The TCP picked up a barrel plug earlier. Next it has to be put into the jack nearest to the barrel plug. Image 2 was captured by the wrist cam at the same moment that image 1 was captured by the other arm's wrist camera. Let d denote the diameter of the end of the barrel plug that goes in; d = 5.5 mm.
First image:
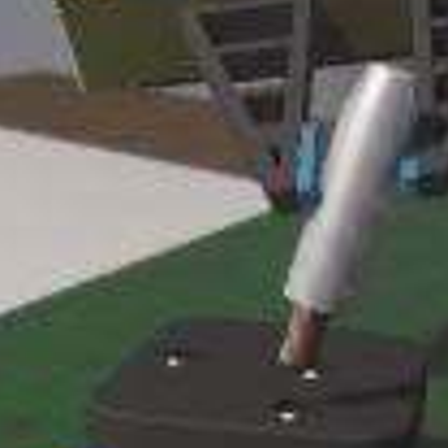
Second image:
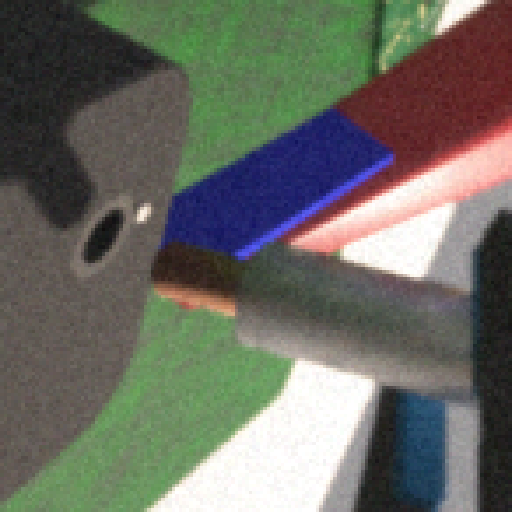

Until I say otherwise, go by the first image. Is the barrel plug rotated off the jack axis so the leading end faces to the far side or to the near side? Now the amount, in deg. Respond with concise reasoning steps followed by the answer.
If it were straight, the barrel plug would be seen about 75° from end-on
It's seen about 70° from end-on
Its back end leans 75 - 70 = 5° to the near side, so its leading end points to the far side
Answer: 5° to the far side

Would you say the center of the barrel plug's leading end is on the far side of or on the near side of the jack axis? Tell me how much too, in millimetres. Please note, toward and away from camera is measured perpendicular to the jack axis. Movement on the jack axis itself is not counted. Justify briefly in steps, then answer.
The first image: leading end at [295, 365], jack at [294, 406]
The second image: leading end at [161, 265], jack at [103, 236]
Let g be the gap along the axis, d the offset away from the first image's camera, and s the offset to the right in the first image
s ≈ -0.1 mm
In the first image it looks 6.1 mm out along the axis: 0.96 g + 0.3 d = 6.1
In the second image it looks -0.3 mm across the axis (down is positive): 0.77 d - 0.64 s = -0.3
Solving: g = 6.5 mm, d = -0.5 mm
Answer: 0.5 mm to the near side

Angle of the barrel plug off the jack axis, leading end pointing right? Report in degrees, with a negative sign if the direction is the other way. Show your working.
Leading end at [295, 365]
30 mm back along its center line: [356, 180]
If it were straight, that would be at [306, 167]
The difference has a component of 50.6 px right
At about 6.84 px/mm, that's 50.6 / 6.84 = 7.4 mm
Its back end leans asin(7.4 / 30) = 14° that way, so its leading end points left
Answer: -14
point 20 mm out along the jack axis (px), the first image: [301, 278]
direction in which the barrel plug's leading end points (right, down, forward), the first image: [-0.32, 0.89, 0.32]
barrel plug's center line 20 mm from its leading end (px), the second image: [346, 315]
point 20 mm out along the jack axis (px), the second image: [272, 334]
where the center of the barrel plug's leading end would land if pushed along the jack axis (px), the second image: [106, 234]
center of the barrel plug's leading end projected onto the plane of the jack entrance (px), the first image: [293, 407]
